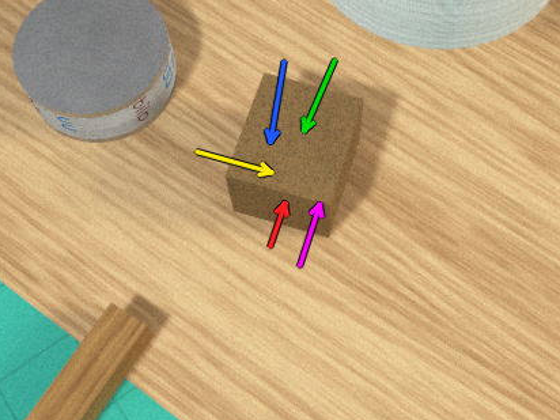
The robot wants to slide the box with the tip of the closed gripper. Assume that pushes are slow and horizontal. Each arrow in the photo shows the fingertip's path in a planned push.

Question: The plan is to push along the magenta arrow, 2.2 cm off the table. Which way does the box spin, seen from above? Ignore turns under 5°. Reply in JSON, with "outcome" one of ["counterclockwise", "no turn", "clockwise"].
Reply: {"outcome": "counterclockwise"}

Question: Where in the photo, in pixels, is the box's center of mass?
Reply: [296, 156]

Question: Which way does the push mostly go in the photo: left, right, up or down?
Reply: up
